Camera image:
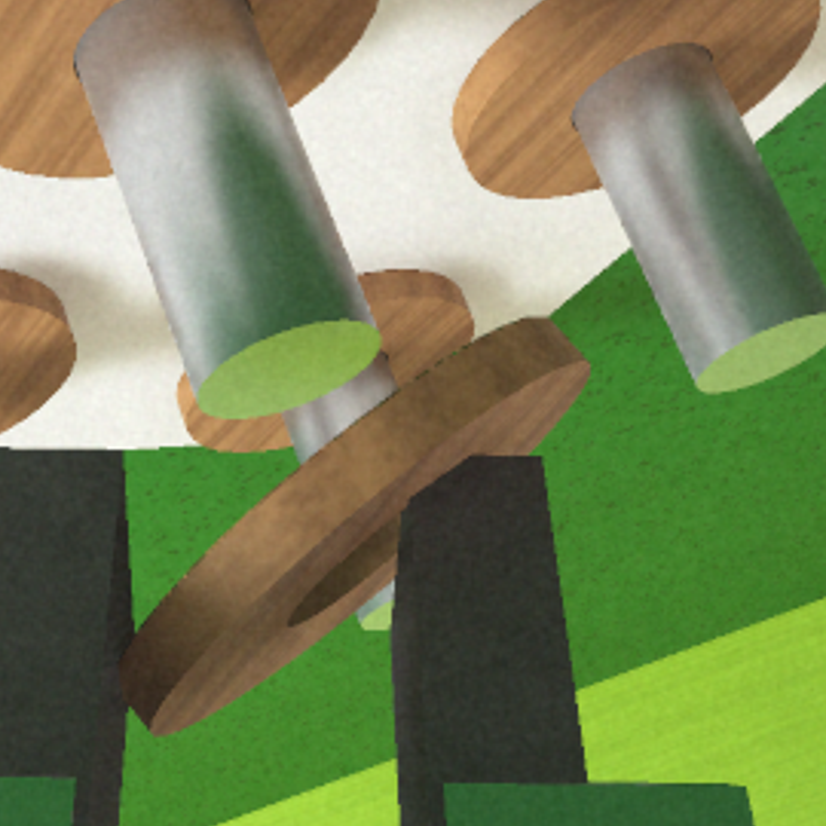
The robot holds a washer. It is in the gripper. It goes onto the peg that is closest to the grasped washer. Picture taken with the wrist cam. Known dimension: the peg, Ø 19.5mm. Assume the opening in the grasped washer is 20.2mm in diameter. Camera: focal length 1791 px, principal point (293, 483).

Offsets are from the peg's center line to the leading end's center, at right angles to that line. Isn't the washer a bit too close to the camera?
Yes
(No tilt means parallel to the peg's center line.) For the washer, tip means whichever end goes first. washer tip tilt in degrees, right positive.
-19
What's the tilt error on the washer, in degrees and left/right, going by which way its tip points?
19° left
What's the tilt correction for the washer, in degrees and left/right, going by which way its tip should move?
19° right
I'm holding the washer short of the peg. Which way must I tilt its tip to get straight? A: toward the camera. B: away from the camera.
B
